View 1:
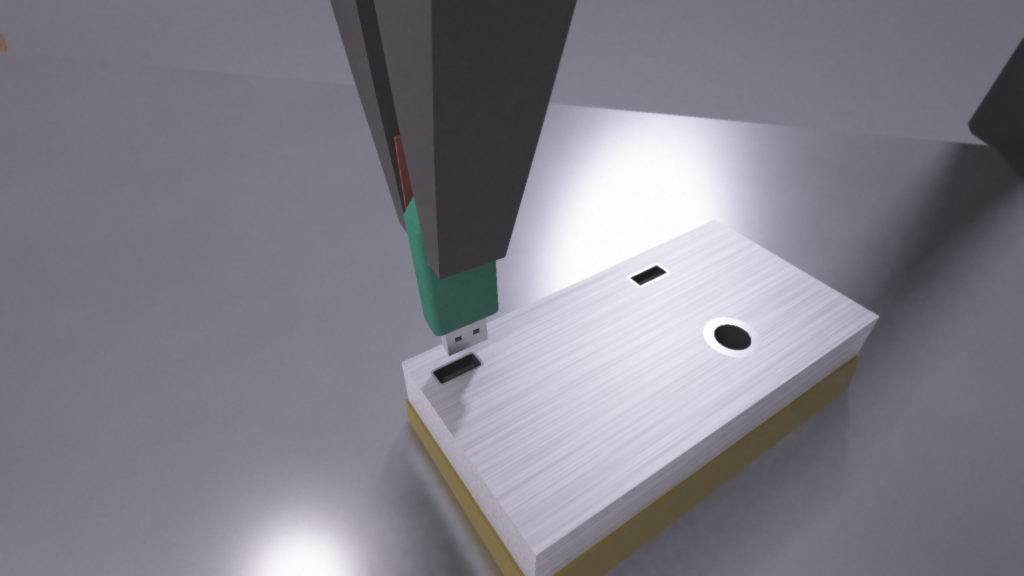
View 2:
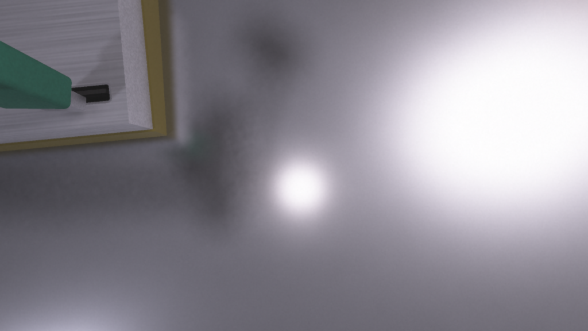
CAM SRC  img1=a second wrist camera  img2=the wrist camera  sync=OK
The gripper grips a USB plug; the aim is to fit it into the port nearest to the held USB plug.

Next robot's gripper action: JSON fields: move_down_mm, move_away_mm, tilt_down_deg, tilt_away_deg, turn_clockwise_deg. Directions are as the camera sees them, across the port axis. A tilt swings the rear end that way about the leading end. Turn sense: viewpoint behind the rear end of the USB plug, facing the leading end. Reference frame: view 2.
{"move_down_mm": -5.1, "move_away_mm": -3.2, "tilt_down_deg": 5, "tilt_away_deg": 2, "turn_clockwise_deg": -5}
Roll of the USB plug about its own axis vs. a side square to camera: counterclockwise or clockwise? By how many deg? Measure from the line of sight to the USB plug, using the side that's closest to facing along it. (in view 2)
counterclockwise, 22°
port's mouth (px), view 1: [457, 368]
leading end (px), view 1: [465, 342]
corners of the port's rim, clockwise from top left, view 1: [432, 372], [472, 352], [482, 364], [441, 384]
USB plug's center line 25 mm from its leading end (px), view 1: [457, 279]
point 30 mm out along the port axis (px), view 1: [449, 285]
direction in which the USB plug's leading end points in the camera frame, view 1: [0.02, 0.69, 0.72]
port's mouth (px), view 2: [89, 94]
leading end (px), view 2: [66, 104]
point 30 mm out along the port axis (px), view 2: [4, 65]
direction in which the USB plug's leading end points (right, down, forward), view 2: [-0.05, 0.07, 1.00]
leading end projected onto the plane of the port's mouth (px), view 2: [75, 106]
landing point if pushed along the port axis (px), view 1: [466, 352]
